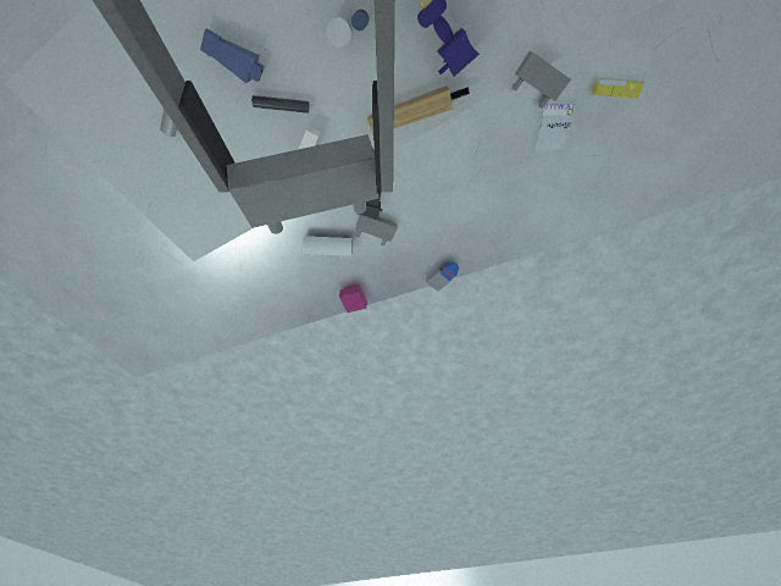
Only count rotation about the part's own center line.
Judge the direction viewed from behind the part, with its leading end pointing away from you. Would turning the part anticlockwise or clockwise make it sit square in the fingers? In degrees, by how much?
16° clockwise
